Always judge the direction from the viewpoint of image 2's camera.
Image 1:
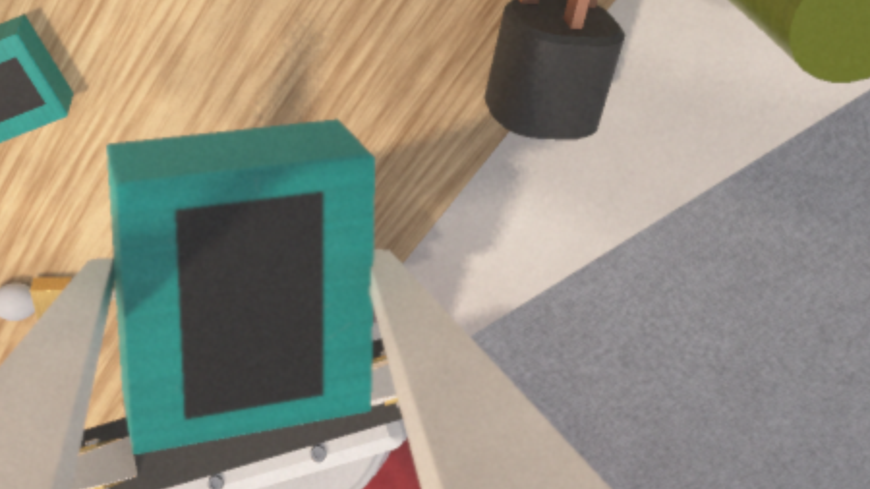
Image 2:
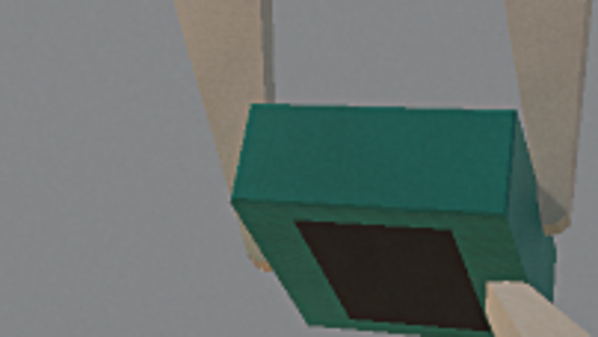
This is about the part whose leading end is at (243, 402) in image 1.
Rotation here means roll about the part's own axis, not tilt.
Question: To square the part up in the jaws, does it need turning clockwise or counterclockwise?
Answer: counterclockwise
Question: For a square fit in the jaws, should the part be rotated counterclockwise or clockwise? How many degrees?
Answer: 12° counterclockwise
